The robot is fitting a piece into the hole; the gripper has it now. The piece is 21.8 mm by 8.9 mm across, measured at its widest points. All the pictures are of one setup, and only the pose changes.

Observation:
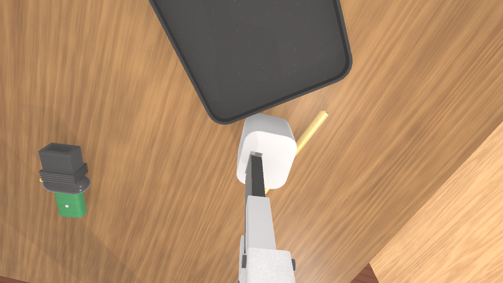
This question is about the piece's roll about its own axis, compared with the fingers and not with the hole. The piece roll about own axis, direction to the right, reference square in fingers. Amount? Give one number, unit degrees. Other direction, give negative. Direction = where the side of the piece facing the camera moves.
5
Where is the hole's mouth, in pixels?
(253, 163)
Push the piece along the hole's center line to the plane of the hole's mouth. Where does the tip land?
(253, 163)

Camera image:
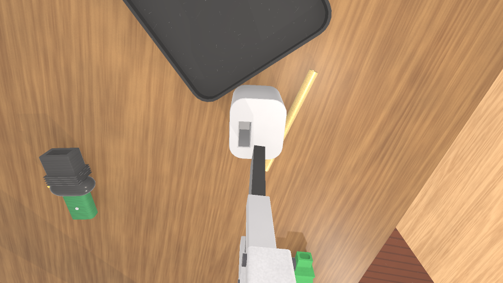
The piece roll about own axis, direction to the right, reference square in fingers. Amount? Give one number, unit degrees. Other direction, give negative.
0
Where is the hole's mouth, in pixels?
(244, 135)
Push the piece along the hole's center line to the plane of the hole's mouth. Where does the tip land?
(257, 150)

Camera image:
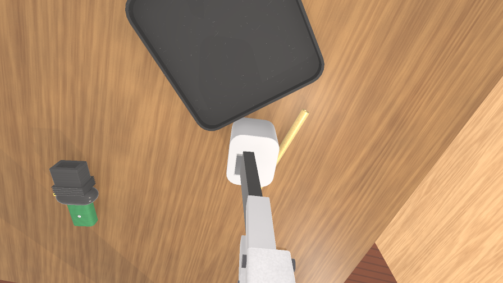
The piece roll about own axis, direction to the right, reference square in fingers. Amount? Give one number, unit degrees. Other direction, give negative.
0
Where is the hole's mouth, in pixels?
(240, 165)
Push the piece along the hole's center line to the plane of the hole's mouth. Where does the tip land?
(246, 150)

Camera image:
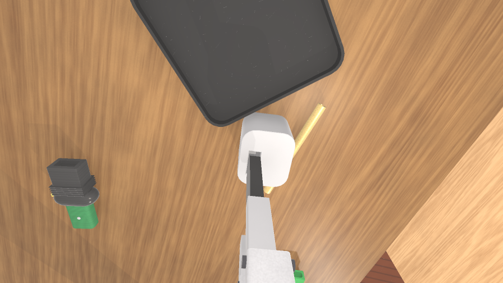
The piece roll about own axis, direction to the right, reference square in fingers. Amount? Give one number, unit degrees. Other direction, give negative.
0
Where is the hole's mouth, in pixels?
(253, 163)
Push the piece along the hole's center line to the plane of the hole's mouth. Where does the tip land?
(253, 163)

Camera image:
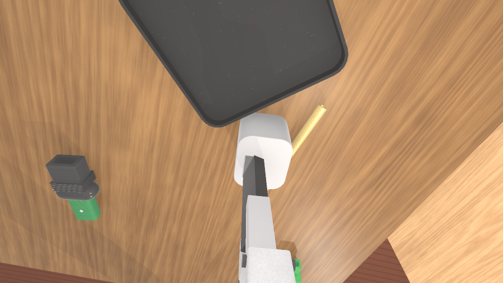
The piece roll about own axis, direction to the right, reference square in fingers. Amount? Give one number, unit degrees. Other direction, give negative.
18
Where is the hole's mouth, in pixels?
(249, 167)
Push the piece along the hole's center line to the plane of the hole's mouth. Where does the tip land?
(253, 165)

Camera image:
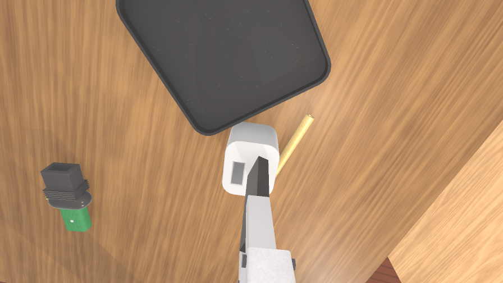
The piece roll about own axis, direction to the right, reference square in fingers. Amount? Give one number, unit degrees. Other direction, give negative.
17
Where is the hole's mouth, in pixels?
(237, 173)
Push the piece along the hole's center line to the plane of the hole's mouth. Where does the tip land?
(257, 167)

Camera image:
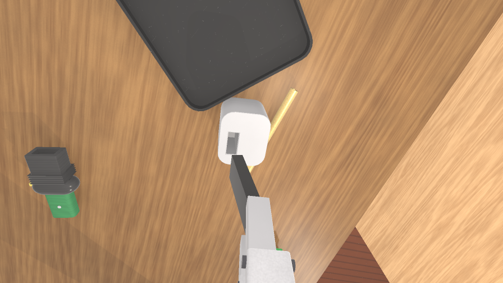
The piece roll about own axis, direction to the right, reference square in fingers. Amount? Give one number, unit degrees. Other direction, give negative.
0
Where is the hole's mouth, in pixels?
(232, 143)
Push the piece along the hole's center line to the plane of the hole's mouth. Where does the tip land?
(234, 149)

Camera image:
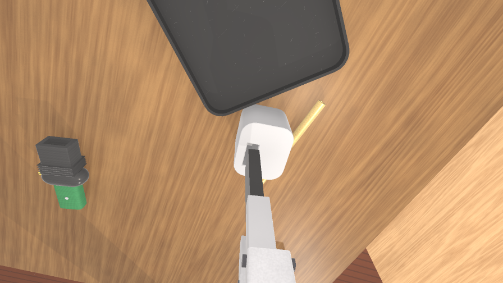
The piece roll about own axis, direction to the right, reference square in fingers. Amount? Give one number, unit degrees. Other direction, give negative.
0
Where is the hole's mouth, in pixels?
(250, 155)
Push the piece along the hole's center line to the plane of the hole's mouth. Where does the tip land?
(251, 153)
